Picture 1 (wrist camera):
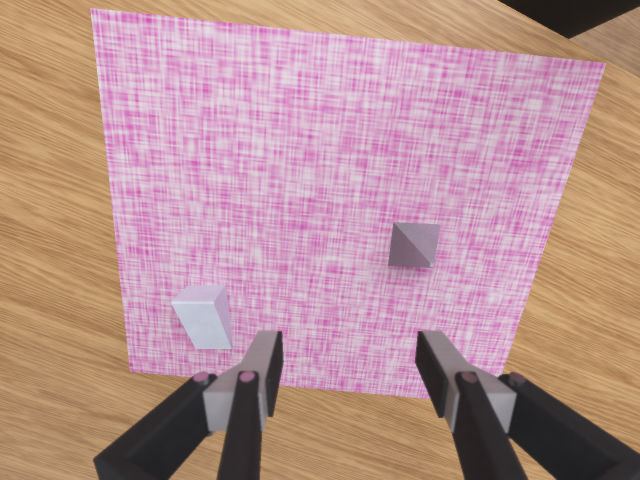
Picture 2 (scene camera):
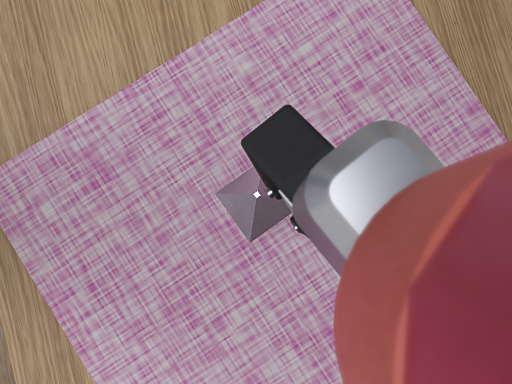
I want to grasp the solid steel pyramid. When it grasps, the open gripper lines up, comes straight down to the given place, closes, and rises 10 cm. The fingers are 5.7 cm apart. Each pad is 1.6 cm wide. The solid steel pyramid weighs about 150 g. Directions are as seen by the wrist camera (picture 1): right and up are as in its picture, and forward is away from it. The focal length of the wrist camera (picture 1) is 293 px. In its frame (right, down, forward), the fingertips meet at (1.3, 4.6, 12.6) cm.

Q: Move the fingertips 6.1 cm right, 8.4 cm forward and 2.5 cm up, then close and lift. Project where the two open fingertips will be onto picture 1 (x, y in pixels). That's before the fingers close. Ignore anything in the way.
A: (382, 269) and (462, 269)

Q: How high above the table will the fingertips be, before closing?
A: 2.5 cm

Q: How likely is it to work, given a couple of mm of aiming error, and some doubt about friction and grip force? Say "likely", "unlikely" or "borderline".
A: likely
